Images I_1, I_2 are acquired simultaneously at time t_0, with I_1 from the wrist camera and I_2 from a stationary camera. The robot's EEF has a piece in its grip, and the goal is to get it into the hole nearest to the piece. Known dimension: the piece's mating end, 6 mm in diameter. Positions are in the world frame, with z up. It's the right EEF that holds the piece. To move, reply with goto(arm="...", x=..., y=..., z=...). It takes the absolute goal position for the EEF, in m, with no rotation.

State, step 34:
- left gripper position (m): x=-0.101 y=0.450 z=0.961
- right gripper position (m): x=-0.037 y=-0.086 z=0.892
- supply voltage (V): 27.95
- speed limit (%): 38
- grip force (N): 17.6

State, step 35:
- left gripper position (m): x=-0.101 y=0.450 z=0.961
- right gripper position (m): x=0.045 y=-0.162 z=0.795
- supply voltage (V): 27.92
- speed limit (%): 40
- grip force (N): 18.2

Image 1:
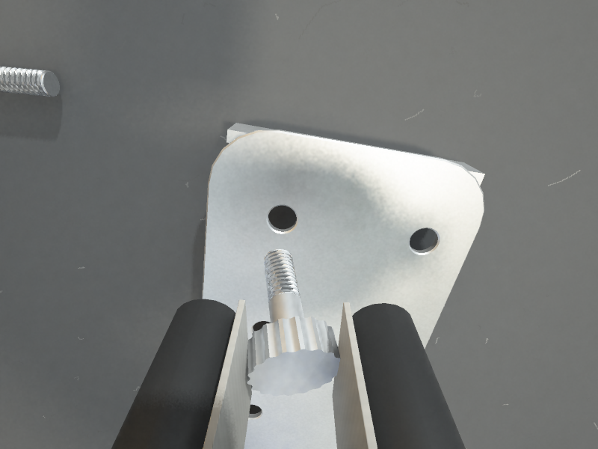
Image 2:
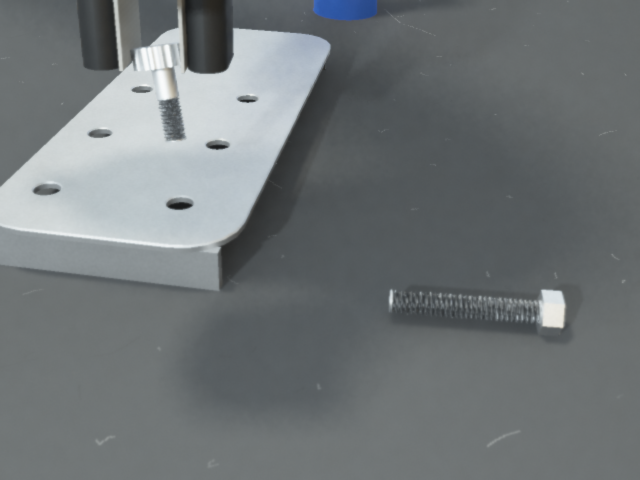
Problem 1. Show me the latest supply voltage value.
27.92 V

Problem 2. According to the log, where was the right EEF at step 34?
x=-0.037 y=-0.086 z=0.892
